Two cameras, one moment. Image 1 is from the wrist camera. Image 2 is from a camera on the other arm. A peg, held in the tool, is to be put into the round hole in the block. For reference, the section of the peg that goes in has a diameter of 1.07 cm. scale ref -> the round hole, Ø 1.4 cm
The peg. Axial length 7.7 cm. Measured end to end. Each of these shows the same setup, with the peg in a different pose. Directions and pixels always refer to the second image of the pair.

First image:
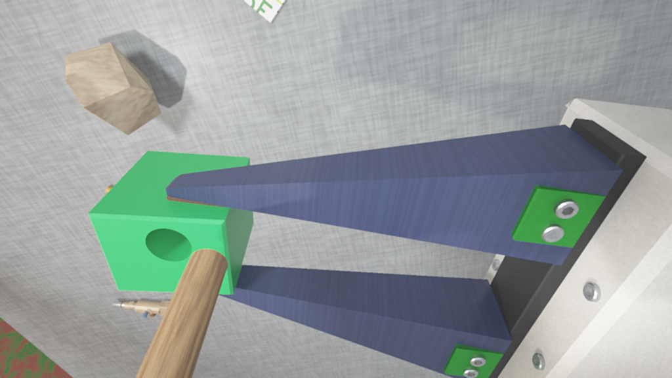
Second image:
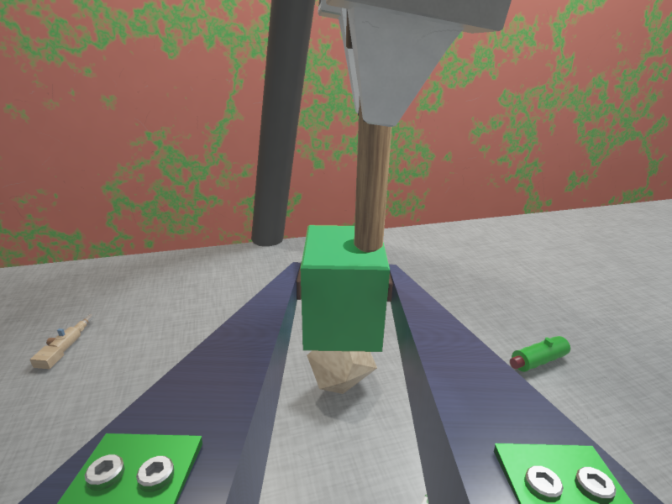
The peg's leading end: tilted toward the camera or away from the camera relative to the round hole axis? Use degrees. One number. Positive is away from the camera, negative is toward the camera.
0
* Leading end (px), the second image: (368, 247)

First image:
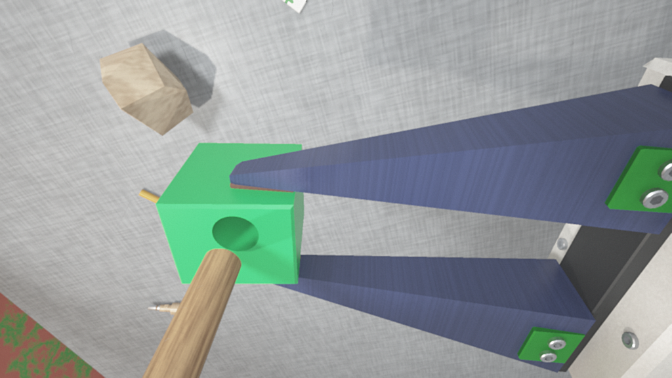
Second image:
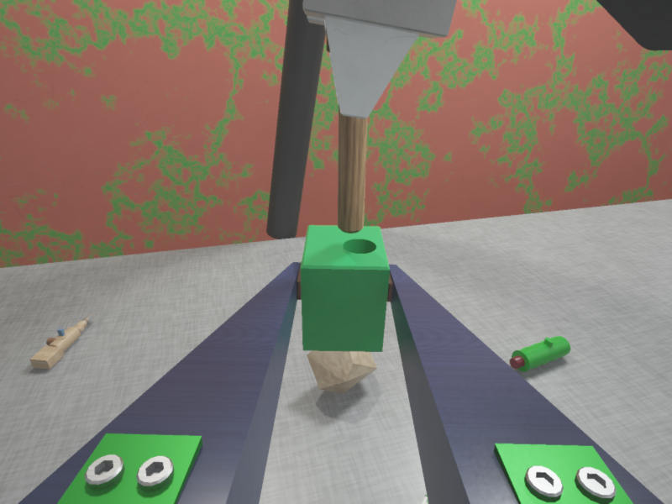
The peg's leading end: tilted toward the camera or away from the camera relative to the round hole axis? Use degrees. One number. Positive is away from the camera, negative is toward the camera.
-4
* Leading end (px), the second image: (350, 230)

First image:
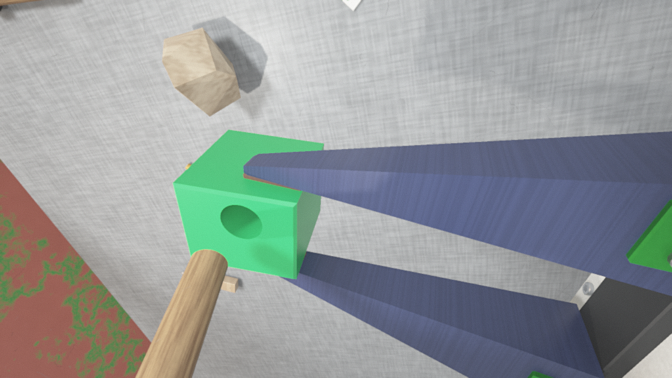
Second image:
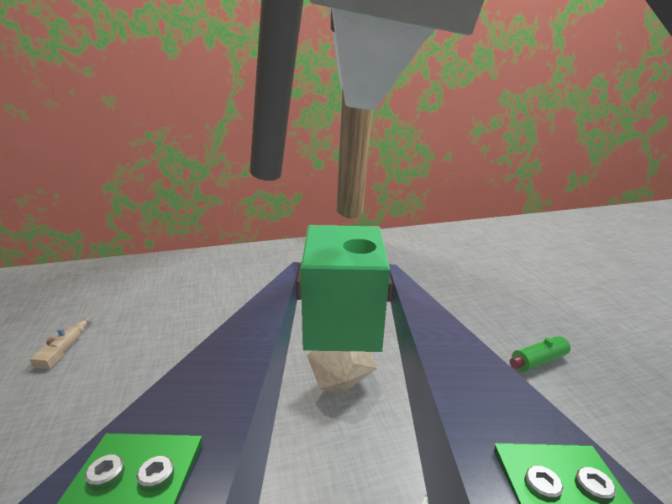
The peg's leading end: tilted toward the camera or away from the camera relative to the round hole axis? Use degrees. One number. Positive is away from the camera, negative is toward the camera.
+11
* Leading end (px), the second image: (349, 213)

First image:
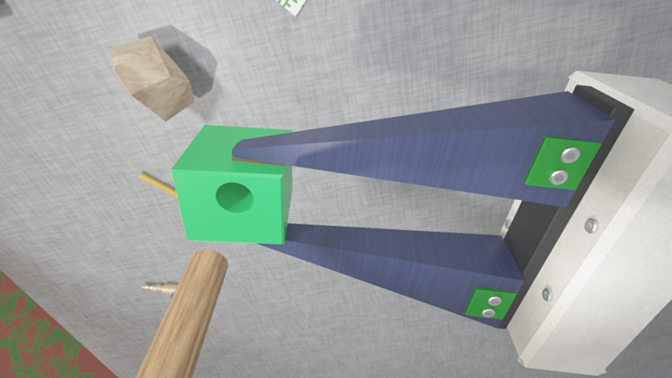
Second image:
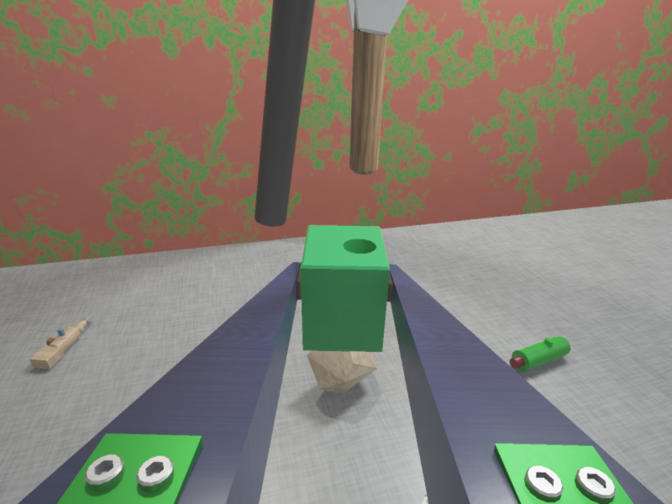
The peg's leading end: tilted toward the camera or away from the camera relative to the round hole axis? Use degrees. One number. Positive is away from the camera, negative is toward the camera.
0
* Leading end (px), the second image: (363, 171)
